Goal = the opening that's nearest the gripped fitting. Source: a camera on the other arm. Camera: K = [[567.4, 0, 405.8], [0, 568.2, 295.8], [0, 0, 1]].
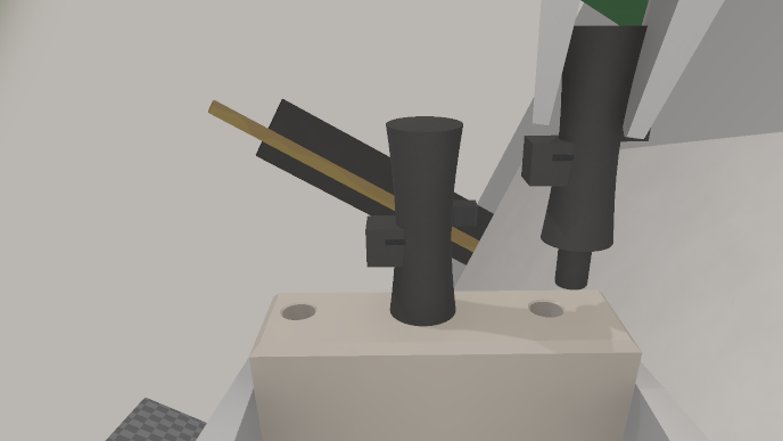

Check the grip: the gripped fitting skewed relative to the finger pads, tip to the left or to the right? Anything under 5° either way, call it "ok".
right
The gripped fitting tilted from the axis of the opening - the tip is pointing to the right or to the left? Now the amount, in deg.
right, 0.9°
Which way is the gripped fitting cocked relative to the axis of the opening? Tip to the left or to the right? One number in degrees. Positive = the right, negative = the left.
+0.9
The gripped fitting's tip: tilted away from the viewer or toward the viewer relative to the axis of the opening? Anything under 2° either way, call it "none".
toward
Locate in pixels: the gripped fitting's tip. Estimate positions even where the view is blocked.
x=570, y=283
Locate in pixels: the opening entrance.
x=546, y=308
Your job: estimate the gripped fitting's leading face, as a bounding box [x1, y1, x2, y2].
[554, 277, 587, 290]
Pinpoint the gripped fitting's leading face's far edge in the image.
x=571, y=277
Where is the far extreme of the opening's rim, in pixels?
x=547, y=300
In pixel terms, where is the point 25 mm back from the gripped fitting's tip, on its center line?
x=585, y=170
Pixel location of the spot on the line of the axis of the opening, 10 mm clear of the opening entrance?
x=551, y=268
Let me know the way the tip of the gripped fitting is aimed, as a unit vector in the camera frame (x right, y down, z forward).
[0.01, 0.90, 0.43]
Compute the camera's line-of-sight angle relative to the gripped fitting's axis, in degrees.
66.7°
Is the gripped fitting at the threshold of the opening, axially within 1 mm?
no
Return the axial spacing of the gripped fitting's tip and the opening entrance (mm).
6.6 mm
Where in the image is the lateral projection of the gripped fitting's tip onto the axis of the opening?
x=549, y=282
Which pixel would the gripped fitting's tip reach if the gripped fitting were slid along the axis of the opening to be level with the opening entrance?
x=566, y=309
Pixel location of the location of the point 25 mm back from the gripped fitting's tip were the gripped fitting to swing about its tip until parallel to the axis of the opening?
x=586, y=172
